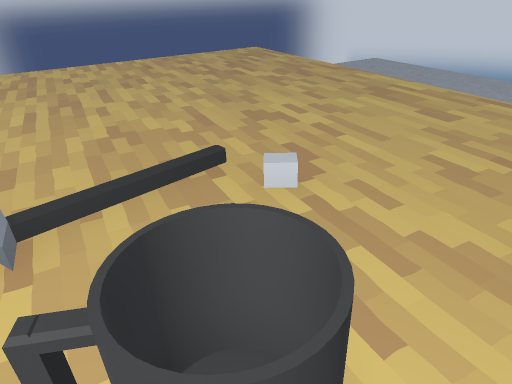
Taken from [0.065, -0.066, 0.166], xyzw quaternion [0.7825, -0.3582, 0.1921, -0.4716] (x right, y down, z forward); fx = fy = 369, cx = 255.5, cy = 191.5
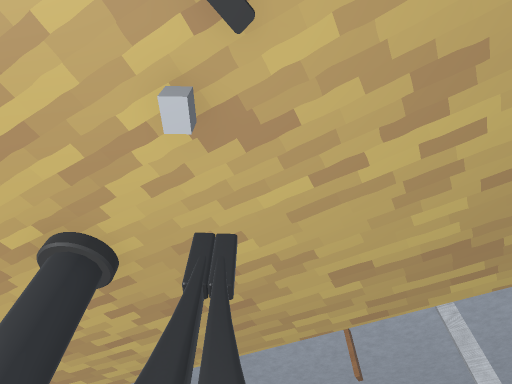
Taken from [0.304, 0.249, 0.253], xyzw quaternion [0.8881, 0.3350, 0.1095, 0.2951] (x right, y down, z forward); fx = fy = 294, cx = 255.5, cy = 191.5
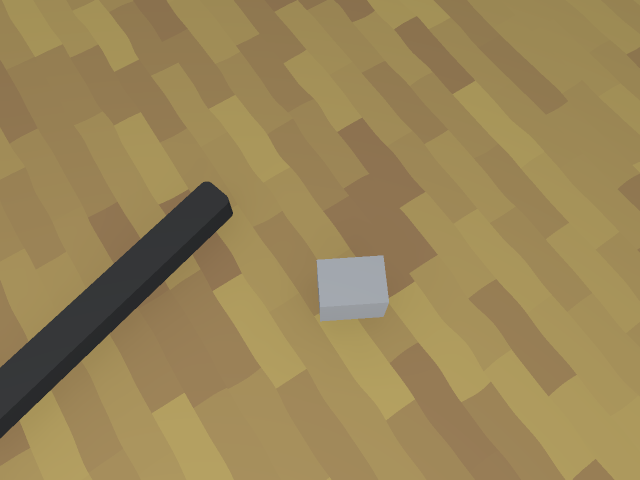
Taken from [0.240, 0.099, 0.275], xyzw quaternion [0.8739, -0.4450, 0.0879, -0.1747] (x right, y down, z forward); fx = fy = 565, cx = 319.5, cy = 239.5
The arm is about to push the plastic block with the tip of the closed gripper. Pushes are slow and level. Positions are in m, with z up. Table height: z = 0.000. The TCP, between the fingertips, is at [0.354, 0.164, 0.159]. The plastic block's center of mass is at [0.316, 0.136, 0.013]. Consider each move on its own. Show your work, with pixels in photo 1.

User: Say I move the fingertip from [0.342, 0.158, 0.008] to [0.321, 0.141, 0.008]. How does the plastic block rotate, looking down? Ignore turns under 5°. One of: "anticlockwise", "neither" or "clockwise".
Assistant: Center of mass: [280, 170]
Path: [279, 160] to [280, 171]
The line of the push goes through the center of mass.
That leaves almost no lever to turn it.
Answer: neither

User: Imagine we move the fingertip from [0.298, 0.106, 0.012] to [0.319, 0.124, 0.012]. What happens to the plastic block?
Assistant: Center of mass: [280, 170]
Path: [294, 186] to [292, 173]
Looking along the push, its line passes 0.011 m right of the center of mass.
Pushing on the right turns it counterclockwise.
Answer: It slides, and turns counterclockwise by about 35° (seen from above).

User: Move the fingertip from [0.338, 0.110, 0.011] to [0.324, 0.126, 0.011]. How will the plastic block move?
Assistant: Center of mass: [280, 170]
Path: [316, 170] to [293, 171]
The line of the push goes through the center of mass.
That leaves almost no lever to turn it.
Answer: It slides along with almost no turn.
